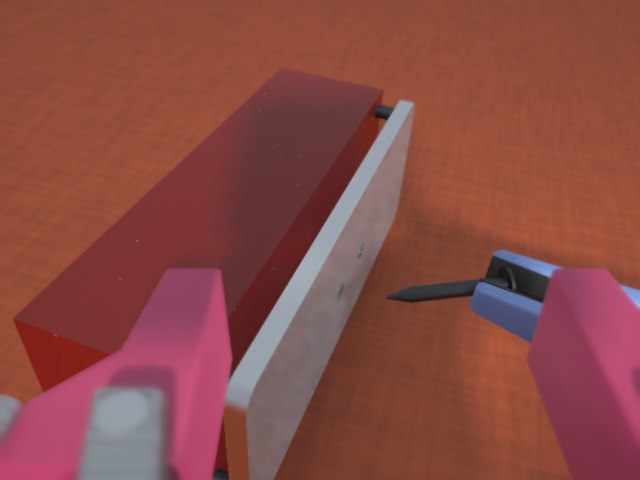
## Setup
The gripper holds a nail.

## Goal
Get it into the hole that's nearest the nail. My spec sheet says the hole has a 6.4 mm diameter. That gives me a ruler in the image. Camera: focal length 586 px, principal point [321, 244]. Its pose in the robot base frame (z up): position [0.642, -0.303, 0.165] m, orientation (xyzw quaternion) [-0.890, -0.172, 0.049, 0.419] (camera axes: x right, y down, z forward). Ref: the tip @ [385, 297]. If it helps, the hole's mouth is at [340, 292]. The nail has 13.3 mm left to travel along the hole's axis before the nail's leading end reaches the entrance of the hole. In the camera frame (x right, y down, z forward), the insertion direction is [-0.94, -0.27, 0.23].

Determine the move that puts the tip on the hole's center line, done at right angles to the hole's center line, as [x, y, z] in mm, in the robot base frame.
[0.0, -1.4, -2.1]
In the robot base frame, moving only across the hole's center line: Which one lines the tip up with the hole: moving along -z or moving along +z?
-z
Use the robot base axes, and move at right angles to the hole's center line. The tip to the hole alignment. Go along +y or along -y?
-y
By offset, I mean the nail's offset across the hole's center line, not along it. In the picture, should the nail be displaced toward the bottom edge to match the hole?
Yes
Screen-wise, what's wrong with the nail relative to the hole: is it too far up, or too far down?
It's too far up on the screen.
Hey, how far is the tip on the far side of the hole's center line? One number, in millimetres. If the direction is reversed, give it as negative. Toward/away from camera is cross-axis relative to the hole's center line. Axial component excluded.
-0.5
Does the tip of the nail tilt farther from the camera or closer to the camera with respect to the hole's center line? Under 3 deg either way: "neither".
Closer
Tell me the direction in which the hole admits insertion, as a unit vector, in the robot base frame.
[-1.00, 0.00, 0.00]
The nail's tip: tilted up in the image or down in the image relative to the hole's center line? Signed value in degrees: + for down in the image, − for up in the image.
22.4
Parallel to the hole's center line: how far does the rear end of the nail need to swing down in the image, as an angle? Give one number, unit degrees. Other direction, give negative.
22.4
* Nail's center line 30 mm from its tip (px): [484, 286]
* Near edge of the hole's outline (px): [338, 292]
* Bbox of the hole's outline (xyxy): [336, 282, 344, 303]
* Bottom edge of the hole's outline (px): [337, 303]
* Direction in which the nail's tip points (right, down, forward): [-0.99, 0.10, -0.12]
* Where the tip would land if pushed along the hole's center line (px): [342, 284]
